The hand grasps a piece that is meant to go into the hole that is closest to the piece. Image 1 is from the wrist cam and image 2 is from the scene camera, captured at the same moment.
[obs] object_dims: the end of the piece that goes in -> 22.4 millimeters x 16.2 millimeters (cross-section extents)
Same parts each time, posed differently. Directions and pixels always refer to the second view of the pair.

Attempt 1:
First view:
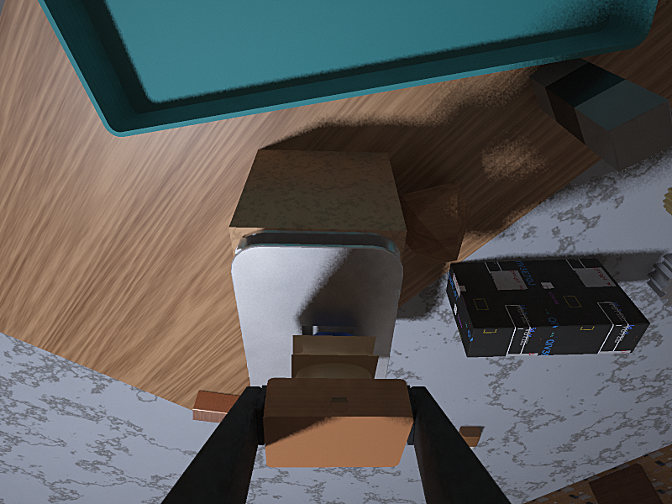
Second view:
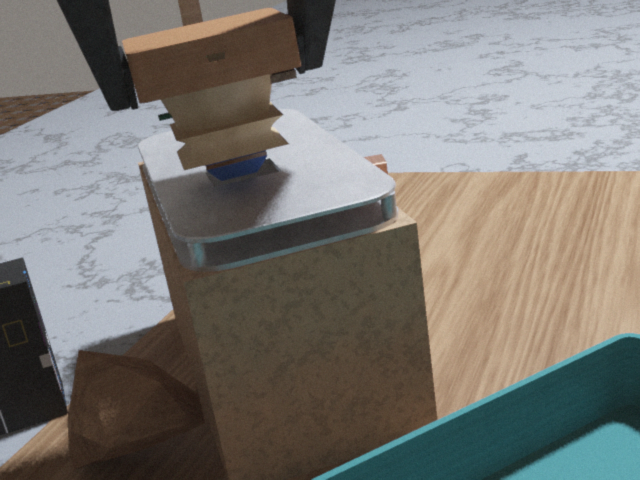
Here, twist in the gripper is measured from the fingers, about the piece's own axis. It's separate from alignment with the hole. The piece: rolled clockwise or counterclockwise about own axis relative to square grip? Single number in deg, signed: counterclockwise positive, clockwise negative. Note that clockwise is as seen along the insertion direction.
-4
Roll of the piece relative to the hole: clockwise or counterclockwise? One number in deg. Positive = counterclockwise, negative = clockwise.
-2
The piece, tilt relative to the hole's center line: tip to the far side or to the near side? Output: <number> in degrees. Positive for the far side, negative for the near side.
0

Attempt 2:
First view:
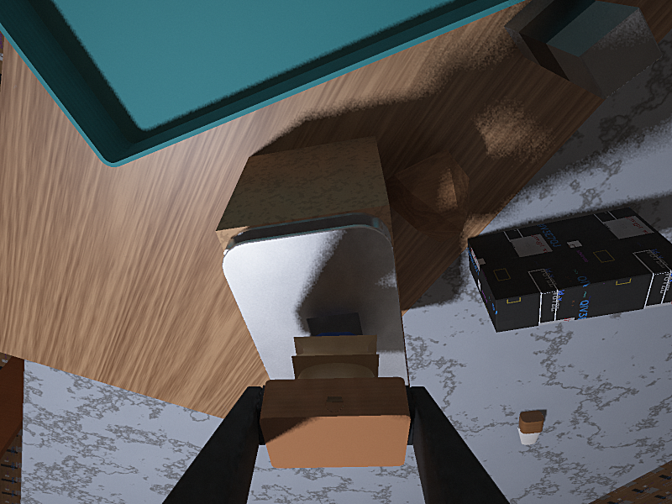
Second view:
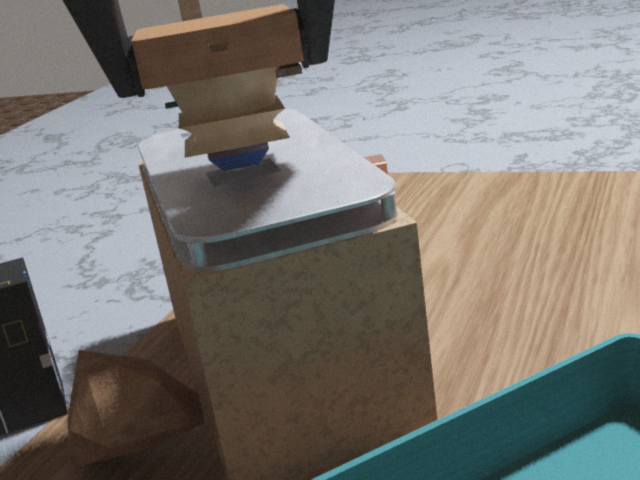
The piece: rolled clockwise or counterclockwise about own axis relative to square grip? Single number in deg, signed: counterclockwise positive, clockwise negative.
2
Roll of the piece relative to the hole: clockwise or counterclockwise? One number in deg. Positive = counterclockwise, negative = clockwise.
-8
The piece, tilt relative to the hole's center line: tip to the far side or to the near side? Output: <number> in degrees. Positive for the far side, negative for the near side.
-1
